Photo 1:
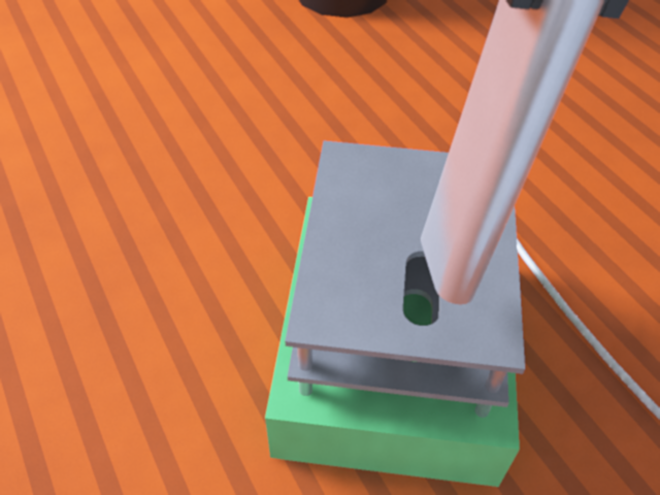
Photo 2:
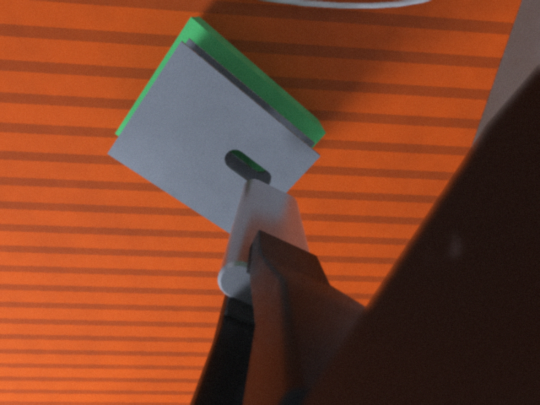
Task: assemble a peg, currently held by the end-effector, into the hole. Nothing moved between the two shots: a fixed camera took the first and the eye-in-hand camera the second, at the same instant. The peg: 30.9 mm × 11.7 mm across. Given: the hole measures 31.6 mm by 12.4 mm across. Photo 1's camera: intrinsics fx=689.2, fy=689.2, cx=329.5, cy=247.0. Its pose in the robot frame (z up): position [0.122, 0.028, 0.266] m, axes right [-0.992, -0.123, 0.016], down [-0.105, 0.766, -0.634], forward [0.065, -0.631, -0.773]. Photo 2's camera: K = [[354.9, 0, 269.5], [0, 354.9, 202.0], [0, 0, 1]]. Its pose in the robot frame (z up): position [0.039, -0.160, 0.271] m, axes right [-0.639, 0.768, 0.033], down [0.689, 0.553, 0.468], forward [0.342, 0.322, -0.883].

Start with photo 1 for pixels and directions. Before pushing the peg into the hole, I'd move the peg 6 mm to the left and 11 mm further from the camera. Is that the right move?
Not yet. Tilt the peg's back end 5.6° to the left and 9.1° nearer to the camera, pivoting on its tip. Roll it 13.4° clockwise, as seen from its back end. Then make that move, and push it straight in.
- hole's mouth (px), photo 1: (422,286)
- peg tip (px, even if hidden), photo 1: (446,267)
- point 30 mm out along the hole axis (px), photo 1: (434,229)
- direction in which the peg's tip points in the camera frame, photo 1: [-0.15, 0.72, 0.68]
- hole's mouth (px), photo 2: (248,169)
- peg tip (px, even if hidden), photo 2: (270,197)
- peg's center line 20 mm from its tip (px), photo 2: (270,209)
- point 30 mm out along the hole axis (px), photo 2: (247,192)
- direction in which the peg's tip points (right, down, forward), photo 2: [0.00, -0.30, 0.95]
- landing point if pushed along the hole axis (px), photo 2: (268,176)
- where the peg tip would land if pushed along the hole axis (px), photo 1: (433,318)
